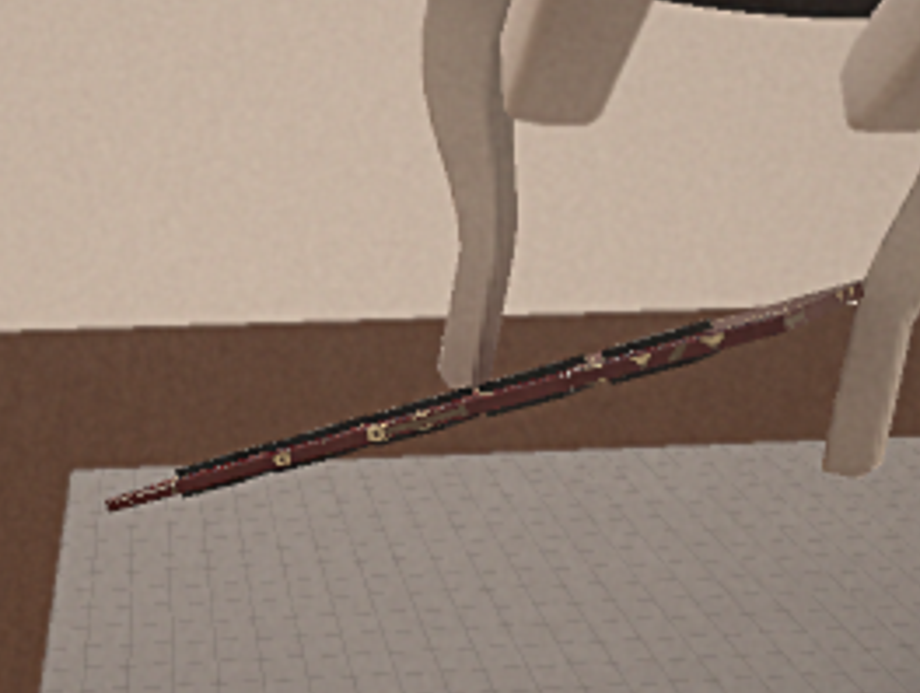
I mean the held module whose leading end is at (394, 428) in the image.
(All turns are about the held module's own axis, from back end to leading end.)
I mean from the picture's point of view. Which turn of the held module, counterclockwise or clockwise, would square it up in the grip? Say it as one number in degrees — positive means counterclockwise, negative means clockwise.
-26
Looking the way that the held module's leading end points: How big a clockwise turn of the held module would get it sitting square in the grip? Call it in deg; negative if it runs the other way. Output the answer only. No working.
-26
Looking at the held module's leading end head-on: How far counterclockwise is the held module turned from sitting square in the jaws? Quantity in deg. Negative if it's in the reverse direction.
26
